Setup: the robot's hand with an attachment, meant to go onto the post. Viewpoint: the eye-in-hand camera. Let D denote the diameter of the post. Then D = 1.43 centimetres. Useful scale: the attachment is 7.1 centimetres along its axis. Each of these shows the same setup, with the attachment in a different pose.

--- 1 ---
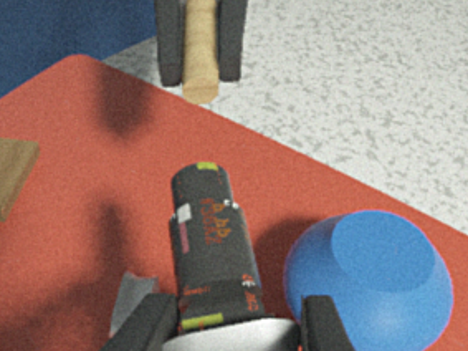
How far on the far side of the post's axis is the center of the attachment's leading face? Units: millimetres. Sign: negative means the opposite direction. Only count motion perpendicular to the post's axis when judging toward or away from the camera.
-10.9

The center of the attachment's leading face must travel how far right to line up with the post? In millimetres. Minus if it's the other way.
0.8

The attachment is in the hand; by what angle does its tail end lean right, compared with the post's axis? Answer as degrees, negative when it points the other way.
6.5

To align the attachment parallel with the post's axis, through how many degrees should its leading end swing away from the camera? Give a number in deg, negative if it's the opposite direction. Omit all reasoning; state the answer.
-0.8
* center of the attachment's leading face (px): (199, 181)
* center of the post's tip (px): (200, 91)

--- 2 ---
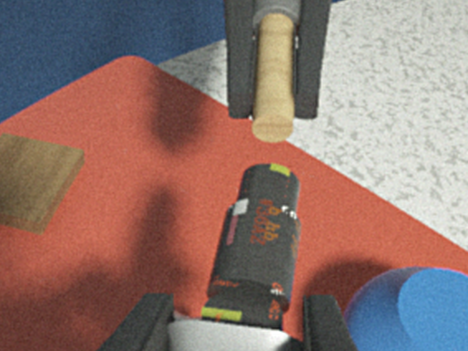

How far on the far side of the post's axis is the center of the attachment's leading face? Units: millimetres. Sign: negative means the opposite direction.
-2.2

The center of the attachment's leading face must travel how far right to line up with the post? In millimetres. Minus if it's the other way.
0.1

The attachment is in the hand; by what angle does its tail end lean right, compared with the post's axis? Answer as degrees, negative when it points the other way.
-7.6

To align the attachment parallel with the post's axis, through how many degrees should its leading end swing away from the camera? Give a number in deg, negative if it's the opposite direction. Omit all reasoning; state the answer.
-1.6
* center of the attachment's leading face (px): (270, 182)
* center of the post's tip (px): (272, 128)

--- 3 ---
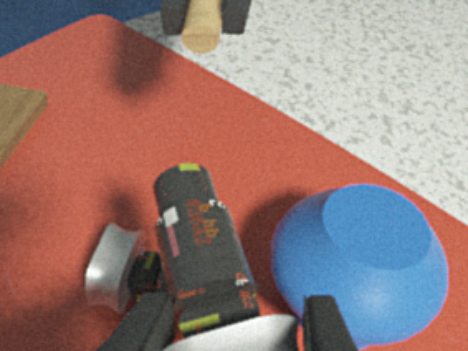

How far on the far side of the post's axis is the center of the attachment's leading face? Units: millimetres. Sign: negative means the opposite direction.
6.0

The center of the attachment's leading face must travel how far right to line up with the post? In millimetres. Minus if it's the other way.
-1.3

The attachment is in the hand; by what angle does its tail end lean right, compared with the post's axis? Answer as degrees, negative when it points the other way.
17.9
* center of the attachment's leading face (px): (181, 182)
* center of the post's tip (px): (200, 39)

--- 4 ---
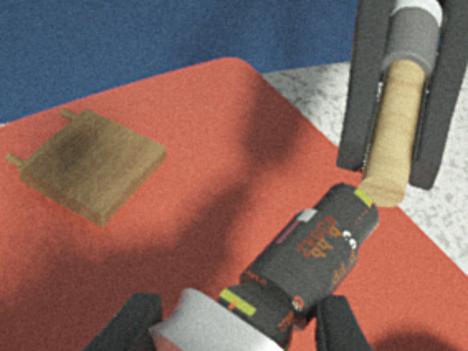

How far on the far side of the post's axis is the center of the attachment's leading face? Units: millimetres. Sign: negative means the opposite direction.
5.4

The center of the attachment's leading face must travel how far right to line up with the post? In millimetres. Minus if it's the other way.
7.3

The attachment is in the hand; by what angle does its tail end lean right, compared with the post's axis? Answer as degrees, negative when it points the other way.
-21.4

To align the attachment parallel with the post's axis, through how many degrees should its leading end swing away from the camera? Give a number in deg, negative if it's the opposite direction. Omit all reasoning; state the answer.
-1.3
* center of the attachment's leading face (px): (354, 206)
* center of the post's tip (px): (382, 192)

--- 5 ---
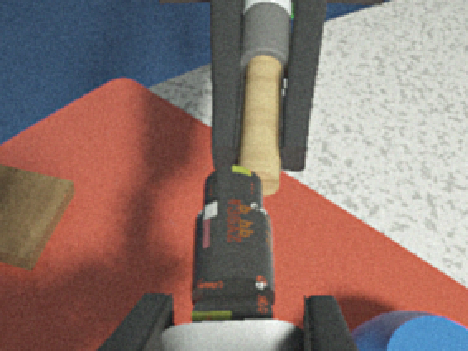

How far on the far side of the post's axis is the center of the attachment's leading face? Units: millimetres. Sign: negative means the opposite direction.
-6.4

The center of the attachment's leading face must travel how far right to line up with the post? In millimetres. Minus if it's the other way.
8.1

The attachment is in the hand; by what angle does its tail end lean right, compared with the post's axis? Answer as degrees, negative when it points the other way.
3.2

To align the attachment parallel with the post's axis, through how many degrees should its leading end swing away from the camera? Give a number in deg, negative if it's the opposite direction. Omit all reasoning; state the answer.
-5.1
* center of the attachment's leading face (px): (233, 185)
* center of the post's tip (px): (258, 184)

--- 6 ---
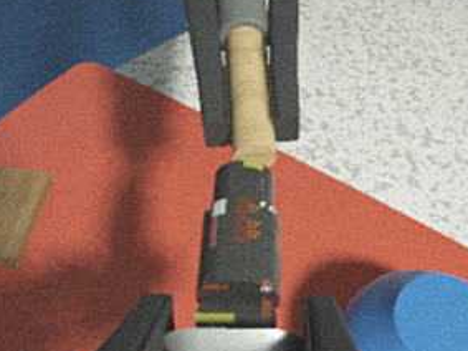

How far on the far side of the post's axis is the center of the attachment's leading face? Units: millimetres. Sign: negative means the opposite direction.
-2.9

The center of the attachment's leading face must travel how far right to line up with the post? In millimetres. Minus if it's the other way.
3.8

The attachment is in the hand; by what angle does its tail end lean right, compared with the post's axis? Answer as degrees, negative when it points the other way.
-6.3

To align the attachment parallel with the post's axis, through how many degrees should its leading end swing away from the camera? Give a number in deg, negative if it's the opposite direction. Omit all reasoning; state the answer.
-3.2
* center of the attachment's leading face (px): (244, 177)
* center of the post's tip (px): (254, 158)

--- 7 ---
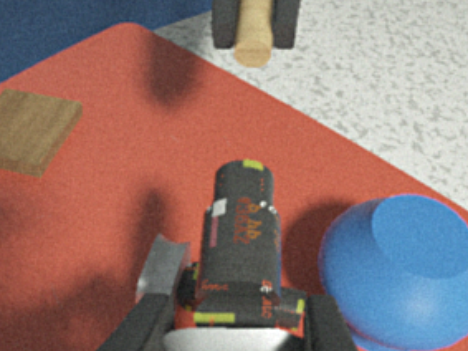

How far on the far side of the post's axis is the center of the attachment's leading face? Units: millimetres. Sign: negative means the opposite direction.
0.0

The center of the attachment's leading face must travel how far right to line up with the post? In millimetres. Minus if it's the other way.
0.0

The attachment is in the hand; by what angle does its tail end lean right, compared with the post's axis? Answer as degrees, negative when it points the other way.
0.0

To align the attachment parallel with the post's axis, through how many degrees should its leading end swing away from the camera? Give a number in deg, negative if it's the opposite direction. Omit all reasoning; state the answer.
0.0
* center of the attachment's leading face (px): (244, 177)
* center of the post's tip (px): (252, 54)

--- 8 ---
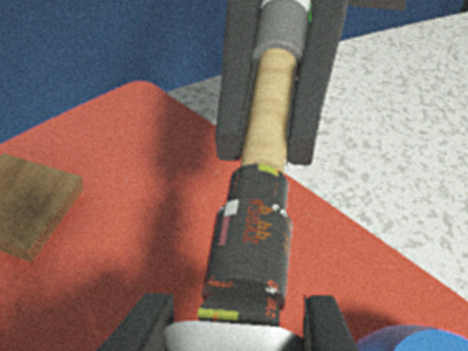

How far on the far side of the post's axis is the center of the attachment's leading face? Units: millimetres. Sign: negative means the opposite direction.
0.1

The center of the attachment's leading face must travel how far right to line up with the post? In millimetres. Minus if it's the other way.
0.3

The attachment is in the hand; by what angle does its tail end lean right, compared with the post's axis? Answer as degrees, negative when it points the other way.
-0.1

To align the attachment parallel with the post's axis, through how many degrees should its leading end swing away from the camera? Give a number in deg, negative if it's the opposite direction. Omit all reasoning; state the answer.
0.0
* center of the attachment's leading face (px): (259, 182)
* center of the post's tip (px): (261, 174)
